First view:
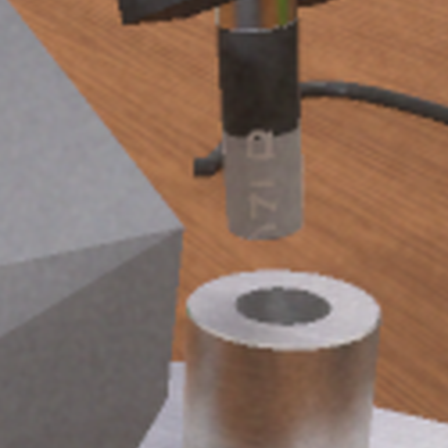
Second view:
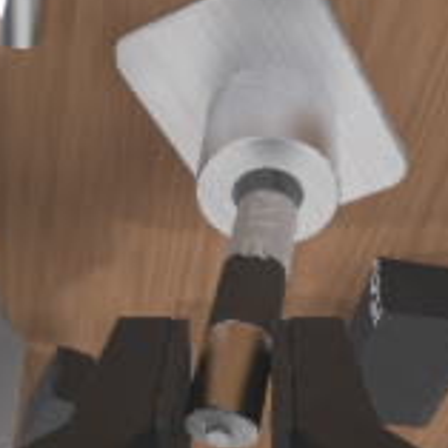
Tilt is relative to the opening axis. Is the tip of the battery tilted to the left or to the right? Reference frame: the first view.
The tip is tilted to the right.
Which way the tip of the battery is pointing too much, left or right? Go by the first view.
It points too much to the right.
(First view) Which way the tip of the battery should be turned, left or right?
It should be turned to the left.
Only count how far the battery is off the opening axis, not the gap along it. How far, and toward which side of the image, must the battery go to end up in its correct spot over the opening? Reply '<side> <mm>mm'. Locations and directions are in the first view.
right 3.0mm
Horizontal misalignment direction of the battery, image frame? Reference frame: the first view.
left
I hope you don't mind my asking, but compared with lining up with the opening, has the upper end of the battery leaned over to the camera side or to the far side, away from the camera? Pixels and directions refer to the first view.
Camera side
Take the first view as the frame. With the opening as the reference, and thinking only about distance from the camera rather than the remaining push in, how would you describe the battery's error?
Further from the camera than the target
